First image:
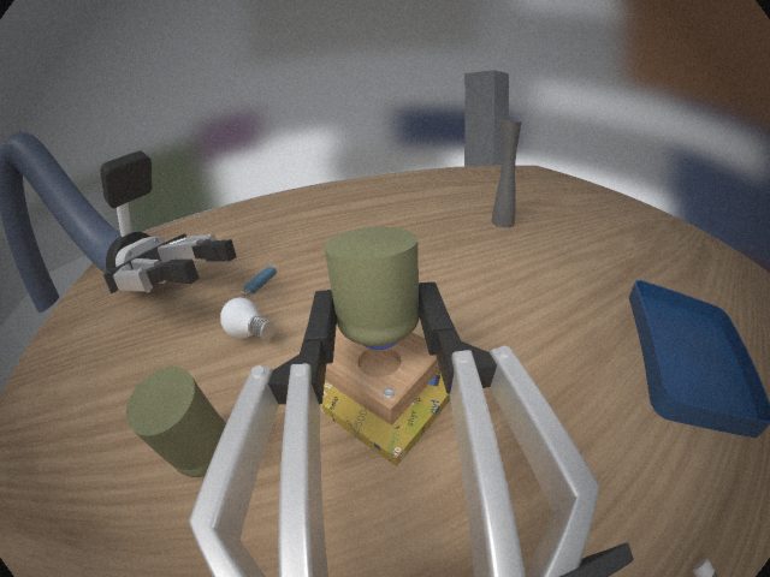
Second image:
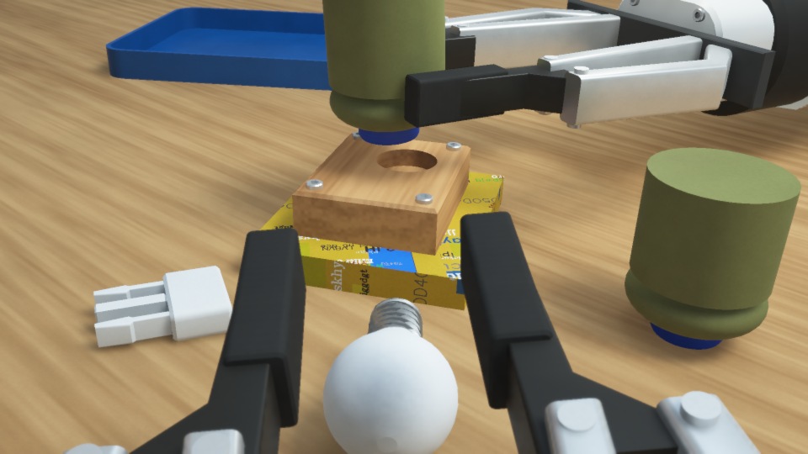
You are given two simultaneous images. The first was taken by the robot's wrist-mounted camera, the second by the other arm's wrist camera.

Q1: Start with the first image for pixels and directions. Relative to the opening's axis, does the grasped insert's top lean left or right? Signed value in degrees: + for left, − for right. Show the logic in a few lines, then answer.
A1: Tip at [380, 336]
30 mm back along its center line: [374, 283]
If it were straight, that would be at [376, 285]
The difference has a component of 1.1 px left
At about 2.3 px/mm, that's 1.1 / 2.3 = 0.5 mm
Its top leans asin(0.5 / 30) = 1° that way, so its tip points right
Answer: 1

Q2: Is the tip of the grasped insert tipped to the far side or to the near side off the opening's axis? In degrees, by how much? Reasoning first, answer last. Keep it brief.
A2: If it were straight, the grasped insert would be seen about 48° from end-on
It's seen about 52° from end-on
Its top leans 52 - 48 = 4° to the far side, so its tip points to the near side
Answer: near side, 4 degrees

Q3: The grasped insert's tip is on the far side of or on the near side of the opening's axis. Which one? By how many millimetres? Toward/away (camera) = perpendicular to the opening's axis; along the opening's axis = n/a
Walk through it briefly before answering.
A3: The first image: tip at [380, 336], opening at [379, 360]
The second image: tip at [389, 133], opening at [406, 160]
Let g be the gap along the axis, d the offset away from the first image's camera, and s the offset to the right in the first image
s ≈ 1.3 mm
In the first image it looks 11.8 mm out along the axis: 0.68 g + 0.73 d = 11.8
In the second image it looks 8.8 mm out along the axis: 0.93 g - 0.18 d + 0.32 s = 8.8
Solving: g = 10.3 mm, d = 6.6 mm
Answer: far side, 6.6 mm

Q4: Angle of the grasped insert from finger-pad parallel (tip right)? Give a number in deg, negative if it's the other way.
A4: 1
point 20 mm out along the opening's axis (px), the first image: [376, 330]
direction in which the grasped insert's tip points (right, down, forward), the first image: [0.07, 0.87, 0.48]
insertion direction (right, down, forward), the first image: [0.05, 0.84, 0.54]
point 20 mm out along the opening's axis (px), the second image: [408, 105]
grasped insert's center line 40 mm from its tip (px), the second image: [384, 16]
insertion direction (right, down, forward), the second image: [-0.03, 0.89, 0.45]
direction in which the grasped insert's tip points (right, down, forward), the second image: [0.03, 0.87, 0.49]
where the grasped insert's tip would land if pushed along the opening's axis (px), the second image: [388, 161]
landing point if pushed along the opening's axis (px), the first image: [381, 351]
